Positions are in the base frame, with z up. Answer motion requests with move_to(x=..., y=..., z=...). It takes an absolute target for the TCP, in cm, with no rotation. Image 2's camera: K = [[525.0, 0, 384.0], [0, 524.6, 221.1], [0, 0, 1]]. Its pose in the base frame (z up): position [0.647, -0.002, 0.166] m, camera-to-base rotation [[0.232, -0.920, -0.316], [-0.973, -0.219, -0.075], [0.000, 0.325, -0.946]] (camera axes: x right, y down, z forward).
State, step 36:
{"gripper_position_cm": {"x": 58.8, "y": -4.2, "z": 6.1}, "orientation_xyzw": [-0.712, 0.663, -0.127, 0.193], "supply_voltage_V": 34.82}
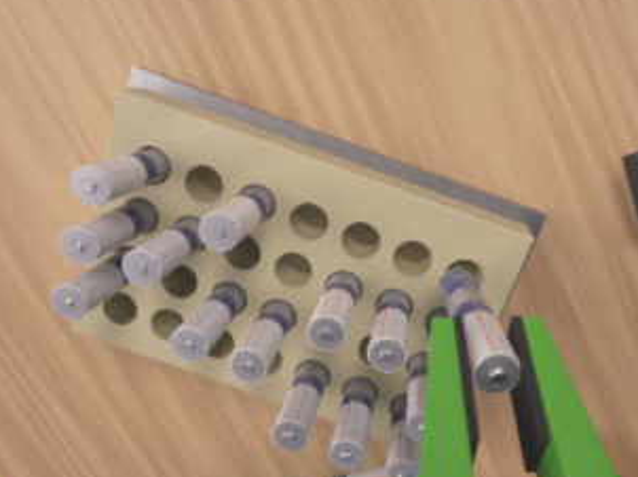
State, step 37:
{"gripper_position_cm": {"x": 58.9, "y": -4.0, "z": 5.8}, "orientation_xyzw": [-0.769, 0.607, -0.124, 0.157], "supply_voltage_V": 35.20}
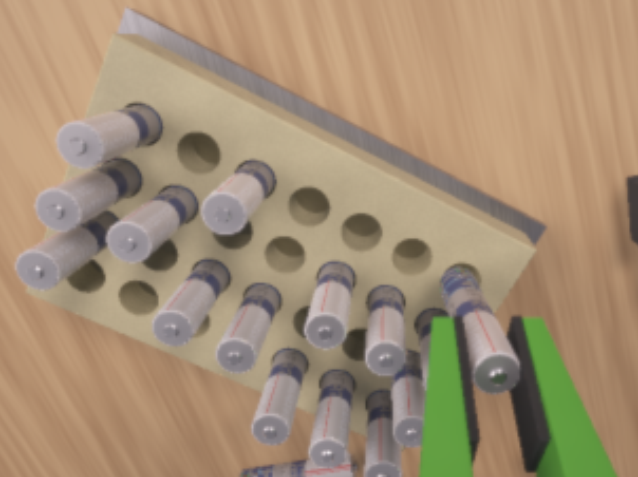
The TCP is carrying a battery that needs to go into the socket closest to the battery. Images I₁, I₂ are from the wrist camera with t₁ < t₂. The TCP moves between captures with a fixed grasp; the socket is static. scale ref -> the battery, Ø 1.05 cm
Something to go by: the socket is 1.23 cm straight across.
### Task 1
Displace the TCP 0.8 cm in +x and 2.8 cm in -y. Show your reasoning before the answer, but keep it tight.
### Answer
Now at {"x": 58.9, "y": -4.0, "z": 5.8}
Move by {"x": 0.8, "y": -2.8, "z": 0.0}
x: 58.9 + 0.8 = 59.7
y: -4.0 - 2.8 = -6.8
z: 5.8 + 0.0 = 5.8
So: move_to(x=59.7, y=-6.8, z=5.8)
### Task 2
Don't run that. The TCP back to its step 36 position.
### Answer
move_to(x=58.8, y=-4.2, z=6.1)
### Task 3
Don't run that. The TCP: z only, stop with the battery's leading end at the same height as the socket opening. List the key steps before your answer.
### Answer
Now at {"x": 58.9, "y": -4.0, "z": 5.8}
Move by {"x": 0.0, "y": 0.0, "z": -0.8}
x: 58.9 + 0.0 = 58.9
y: -4.0 + 0.0 = -4.0
z: 5.8 - 0.8 = 5.0
So: move_to(x=58.9, y=-4.0, z=5.0)
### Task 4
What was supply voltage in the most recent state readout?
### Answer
35.20 V
